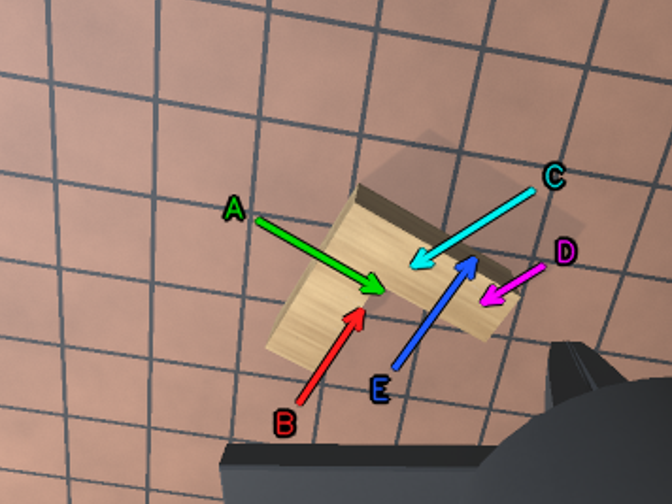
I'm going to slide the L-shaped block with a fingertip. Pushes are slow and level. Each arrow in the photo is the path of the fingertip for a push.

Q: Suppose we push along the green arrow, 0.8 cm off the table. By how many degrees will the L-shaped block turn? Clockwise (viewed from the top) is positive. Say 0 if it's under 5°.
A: -18
